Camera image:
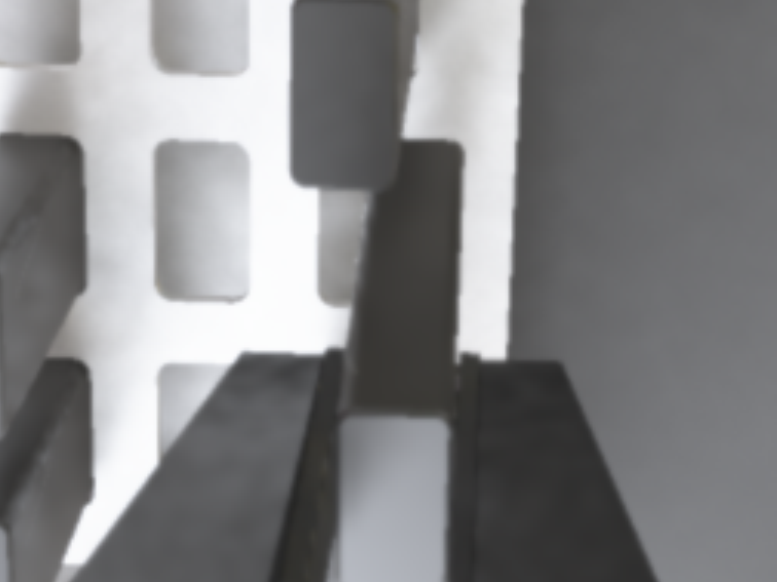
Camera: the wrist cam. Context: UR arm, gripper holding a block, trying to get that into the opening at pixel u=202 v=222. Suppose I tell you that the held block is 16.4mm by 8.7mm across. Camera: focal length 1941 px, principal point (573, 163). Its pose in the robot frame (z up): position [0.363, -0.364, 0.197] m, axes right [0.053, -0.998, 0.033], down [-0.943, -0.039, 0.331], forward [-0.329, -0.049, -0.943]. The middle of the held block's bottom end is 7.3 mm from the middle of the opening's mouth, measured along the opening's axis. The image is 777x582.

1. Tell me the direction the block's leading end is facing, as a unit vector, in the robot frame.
[0.12, 0.01, -0.99]
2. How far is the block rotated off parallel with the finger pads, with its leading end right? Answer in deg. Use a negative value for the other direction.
-1
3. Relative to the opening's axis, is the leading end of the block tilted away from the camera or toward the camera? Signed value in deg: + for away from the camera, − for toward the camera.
-7
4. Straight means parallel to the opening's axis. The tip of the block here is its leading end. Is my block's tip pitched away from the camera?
No.
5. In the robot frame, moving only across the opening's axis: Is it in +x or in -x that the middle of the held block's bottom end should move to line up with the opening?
-x
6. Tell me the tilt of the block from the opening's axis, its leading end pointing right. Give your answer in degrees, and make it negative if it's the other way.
-2
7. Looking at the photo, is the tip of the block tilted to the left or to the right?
To the left.
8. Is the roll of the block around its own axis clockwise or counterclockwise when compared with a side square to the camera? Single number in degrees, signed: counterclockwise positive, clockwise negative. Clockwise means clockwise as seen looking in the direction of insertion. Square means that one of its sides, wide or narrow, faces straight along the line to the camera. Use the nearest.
+3
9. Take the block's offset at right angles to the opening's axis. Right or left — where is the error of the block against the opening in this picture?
Right
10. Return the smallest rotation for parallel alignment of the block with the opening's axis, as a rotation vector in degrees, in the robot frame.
[0, 7, 0]
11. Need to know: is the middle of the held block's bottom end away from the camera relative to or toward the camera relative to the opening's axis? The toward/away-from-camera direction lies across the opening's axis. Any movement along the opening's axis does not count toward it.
toward
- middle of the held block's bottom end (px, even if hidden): (417, 213)
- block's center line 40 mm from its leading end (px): (397, 456)
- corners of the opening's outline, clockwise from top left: (151, 138), (250, 142), (250, 304), (154, 301)
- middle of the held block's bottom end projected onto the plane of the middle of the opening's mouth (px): (420, 187)
